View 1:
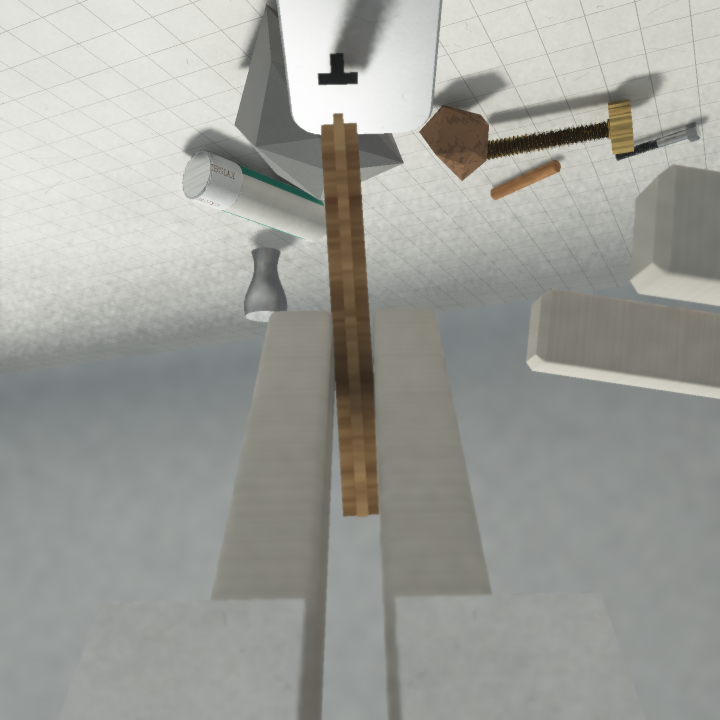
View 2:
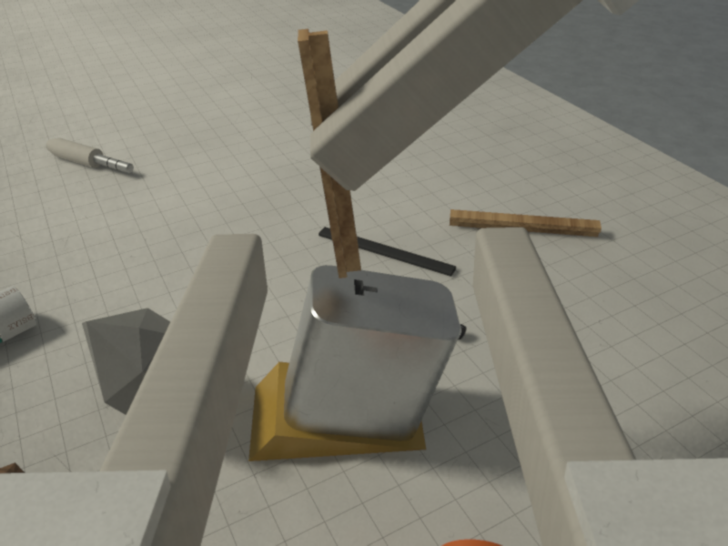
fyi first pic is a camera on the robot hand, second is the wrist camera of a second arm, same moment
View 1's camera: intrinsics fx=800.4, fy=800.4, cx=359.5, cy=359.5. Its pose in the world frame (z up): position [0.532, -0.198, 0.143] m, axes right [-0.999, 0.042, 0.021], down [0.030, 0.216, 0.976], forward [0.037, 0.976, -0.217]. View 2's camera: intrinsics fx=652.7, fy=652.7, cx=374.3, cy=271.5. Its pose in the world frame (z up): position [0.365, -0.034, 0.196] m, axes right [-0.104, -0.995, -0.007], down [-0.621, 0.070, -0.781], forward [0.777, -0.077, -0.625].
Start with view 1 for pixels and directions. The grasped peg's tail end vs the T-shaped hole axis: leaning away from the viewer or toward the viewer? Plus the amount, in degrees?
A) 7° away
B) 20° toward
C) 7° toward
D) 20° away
D
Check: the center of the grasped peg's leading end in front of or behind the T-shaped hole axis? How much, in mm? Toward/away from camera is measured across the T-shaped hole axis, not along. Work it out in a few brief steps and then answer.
View 1: tip at (338, 121), T-shaped hole at (337, 69)
View 2: tip at (349, 269), T-shaped hole at (366, 288)
Let g be the gap along the axis, d the offset away from view 1's camera, and s the offset to the right in view 1
s ≈ 0.2 mm
In view 1 it looks 10.3 mm out along the axis: 0.68 g + 0.73 d = 10.3
In view 2 it looks 4.5 mm out along the axis: 0.79 g - 0.13 d - 0.6 s = 4.5
Solving: g = 7.1 mm, d = 7.5 mm
Answer: behind, 7.5 mm
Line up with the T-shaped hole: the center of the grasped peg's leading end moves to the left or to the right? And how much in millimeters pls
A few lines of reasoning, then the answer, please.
Tip at (338, 121), T-shaped hole at (337, 69)
Gap along the axis ≈ 7.1 mm
Pushed straight in, it lands at (338, 96)
Its miss has a component of 0.8 px to the right
Scale that way ≈ 4.72 px/mm
Offset = 0.8 / 4.72 = 0.2 mm
Answer: left, 0.2 mm
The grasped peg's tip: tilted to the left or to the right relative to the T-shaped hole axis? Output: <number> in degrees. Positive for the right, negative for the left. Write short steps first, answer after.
Tip at (338, 121)
50 mm back along its center line: (352, 354)
If it were straight, that would be at (339, 326)
The difference has a component of 13.4 px to the right
At about 5.16 px/mm, that's 13.4 / 5.16 = 2.6 mm
Its tail end leans asin(2.6 / 50) = 3° that way, so its tip points to the left
Answer: -3
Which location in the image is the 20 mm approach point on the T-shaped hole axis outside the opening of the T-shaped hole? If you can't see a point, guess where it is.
(337, 143)
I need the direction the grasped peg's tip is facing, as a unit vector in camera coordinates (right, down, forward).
[-0.06, -0.99, 0.13]
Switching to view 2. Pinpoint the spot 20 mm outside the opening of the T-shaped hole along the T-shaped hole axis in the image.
(380, 243)
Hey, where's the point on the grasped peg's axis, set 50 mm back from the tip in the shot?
(329, 142)
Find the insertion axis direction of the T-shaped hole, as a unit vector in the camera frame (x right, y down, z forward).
[-0.24, 0.77, 0.59]
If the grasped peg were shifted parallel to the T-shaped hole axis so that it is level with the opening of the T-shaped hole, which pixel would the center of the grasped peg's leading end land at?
(345, 285)
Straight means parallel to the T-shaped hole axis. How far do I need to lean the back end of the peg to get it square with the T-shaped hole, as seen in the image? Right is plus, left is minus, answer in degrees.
19°
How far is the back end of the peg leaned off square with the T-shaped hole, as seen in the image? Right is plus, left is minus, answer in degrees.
-19°
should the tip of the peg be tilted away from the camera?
no
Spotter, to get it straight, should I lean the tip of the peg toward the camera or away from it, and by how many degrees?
Toward the camera, 7°
